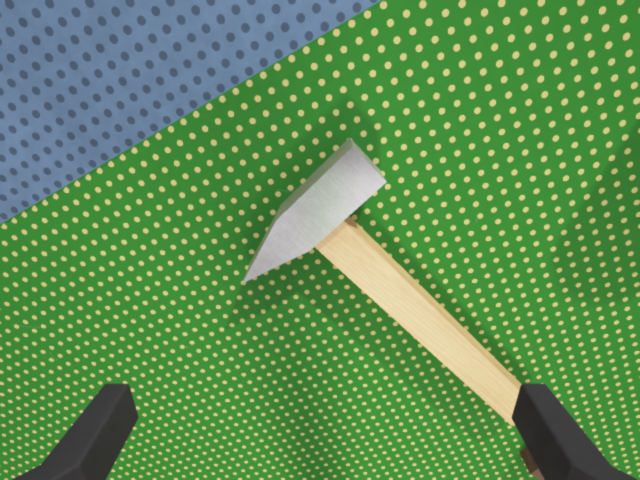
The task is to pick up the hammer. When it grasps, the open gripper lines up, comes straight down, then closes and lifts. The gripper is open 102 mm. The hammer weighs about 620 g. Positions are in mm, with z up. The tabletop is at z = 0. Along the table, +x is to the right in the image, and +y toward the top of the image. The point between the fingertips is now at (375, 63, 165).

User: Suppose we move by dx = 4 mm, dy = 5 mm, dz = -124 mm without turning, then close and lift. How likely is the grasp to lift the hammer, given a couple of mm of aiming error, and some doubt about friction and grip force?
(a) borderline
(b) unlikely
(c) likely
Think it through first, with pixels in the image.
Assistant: Open fingertips: (239, 216) and (421, 215)
Their height above the table: 40 mm
Way in: clear.
Between the pads: nothing. They close 12 mm short of it.
Answer: b
